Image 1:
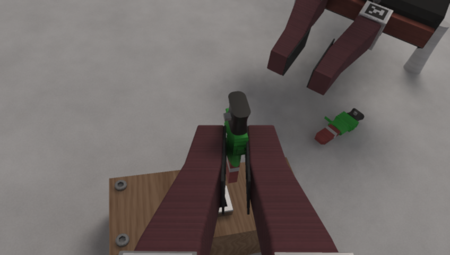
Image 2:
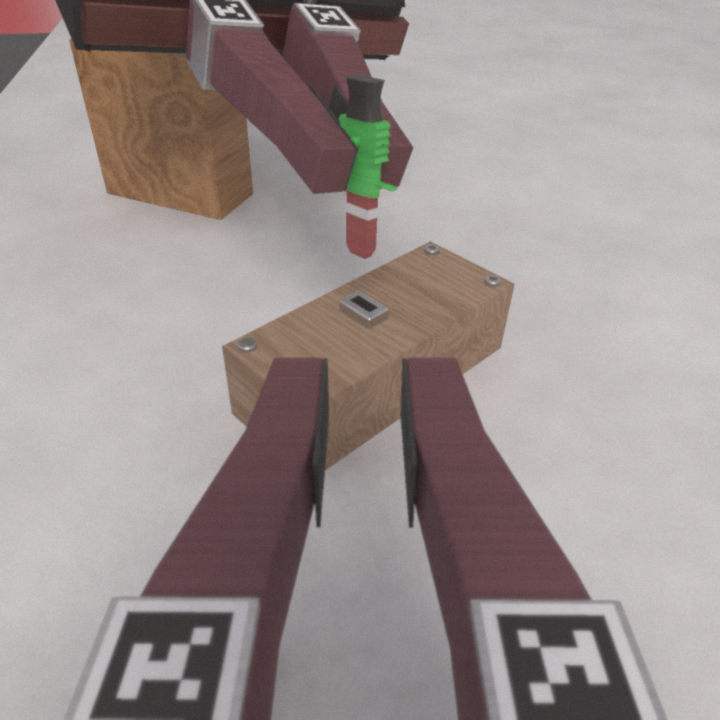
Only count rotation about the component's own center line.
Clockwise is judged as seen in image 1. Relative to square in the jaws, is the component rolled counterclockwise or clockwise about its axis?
Counterclockwise

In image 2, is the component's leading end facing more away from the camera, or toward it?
Away

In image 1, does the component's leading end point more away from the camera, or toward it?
Away
